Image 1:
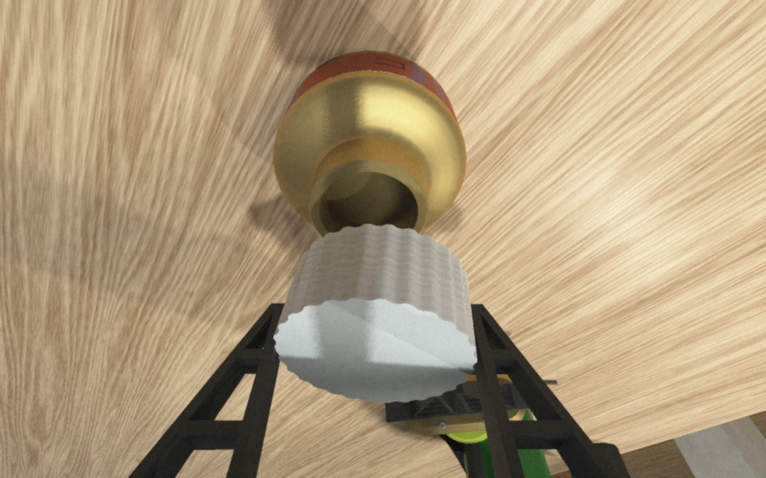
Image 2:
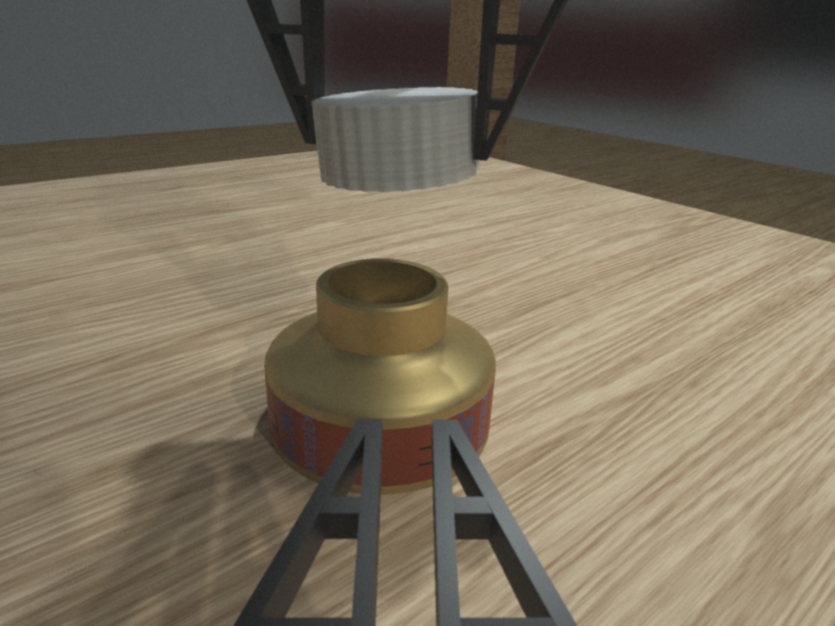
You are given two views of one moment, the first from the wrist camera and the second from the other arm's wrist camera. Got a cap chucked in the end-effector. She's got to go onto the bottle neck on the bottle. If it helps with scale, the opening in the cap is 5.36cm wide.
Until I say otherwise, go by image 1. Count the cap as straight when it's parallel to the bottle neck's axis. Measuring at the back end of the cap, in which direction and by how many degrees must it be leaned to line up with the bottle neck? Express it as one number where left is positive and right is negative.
-5°
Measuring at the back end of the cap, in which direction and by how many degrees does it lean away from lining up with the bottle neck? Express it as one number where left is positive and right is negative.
+5°
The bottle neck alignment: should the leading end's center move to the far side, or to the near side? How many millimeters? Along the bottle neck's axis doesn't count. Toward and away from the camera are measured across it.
2 mm to the far side
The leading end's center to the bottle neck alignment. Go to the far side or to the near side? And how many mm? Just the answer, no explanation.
2 mm to the far side
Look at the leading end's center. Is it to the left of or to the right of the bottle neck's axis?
Right
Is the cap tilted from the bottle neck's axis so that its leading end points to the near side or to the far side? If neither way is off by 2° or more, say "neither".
neither
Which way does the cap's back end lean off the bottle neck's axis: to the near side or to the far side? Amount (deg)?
1° to the far side
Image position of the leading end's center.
[381, 287]
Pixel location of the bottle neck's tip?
[368, 214]
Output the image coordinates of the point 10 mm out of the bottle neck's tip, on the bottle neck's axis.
[368, 229]
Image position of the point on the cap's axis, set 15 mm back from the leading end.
[377, 325]
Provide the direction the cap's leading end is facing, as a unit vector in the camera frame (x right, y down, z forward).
[0.08, -0.68, 0.73]
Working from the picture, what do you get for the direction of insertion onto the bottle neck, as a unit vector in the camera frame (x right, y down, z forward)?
[-0.01, -0.67, 0.74]
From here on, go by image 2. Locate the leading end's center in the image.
[399, 172]
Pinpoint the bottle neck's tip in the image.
[382, 280]
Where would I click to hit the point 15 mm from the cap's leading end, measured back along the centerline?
[397, 130]
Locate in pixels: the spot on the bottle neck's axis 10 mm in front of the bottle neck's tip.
[382, 257]
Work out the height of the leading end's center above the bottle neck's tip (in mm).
43
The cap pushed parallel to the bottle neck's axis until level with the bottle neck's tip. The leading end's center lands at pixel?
[397, 280]
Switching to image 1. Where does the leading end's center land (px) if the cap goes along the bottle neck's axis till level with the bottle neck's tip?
[381, 210]
